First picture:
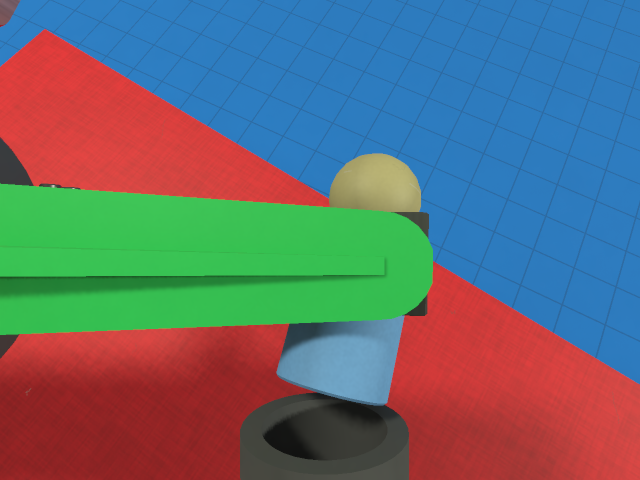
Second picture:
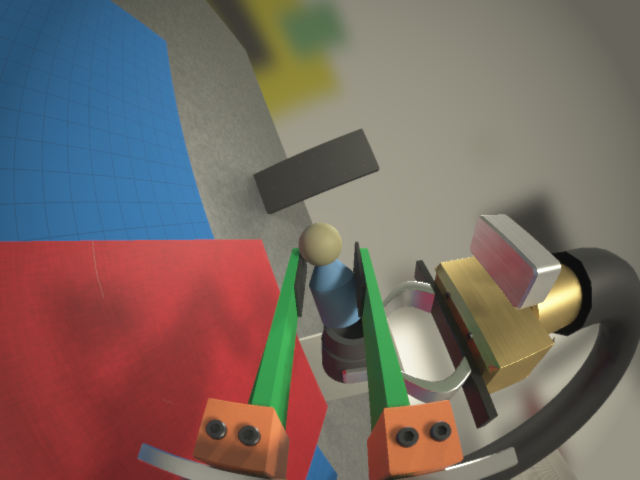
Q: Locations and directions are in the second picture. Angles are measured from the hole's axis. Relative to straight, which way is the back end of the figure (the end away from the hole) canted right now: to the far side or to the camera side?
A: Far side

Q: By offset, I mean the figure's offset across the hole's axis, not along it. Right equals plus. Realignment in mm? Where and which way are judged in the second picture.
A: 5.5 mm

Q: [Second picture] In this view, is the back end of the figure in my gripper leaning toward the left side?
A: Yes

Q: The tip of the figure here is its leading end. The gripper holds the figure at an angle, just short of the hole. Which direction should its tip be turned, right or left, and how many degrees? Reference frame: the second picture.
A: Left, 17 degrees
